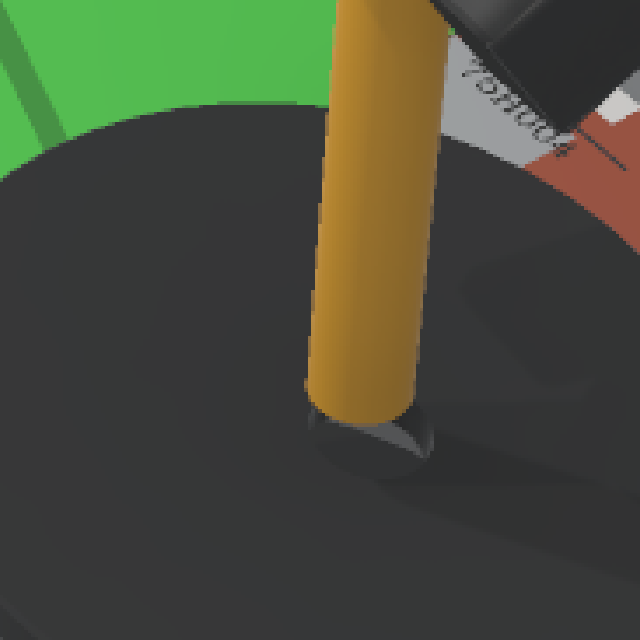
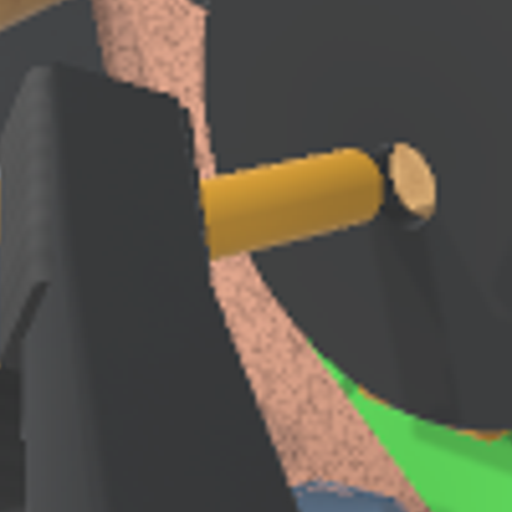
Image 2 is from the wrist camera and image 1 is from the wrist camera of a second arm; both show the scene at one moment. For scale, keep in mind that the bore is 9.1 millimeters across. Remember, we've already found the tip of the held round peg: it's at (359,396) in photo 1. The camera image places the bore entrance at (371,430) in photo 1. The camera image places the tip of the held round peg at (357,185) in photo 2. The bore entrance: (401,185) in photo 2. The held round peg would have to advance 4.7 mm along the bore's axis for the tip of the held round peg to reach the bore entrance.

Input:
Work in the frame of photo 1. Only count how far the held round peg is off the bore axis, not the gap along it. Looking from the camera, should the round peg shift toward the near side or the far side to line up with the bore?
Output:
Far side
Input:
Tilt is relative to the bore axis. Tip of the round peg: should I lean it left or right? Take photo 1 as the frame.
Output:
Left.
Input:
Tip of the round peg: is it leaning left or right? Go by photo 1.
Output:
Right.
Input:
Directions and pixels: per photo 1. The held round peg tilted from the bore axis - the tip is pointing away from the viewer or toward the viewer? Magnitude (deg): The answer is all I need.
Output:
6° toward
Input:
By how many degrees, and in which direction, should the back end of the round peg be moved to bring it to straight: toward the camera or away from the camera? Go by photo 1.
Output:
6°, toward the camera
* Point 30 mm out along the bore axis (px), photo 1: (443,138)
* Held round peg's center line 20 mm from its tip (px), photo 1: (379,175)
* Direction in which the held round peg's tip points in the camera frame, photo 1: [0.00, 0.82, 0.57]
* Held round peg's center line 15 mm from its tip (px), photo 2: (255,209)
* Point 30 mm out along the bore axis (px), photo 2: (178,273)
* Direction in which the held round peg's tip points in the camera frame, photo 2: [0.74, -0.18, 0.64]
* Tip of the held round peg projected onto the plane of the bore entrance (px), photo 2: (389,173)
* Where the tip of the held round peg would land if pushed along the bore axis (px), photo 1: (349,438)
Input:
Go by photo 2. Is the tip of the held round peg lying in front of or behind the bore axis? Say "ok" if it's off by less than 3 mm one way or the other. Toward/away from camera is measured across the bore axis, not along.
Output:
ok
